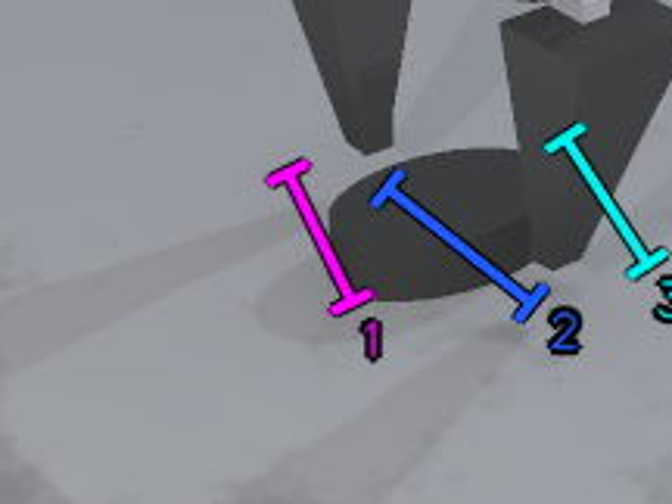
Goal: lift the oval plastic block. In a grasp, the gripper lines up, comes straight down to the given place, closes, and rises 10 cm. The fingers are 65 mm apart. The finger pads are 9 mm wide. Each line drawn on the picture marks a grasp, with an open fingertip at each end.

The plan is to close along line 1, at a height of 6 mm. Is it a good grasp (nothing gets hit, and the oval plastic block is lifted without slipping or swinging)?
No.
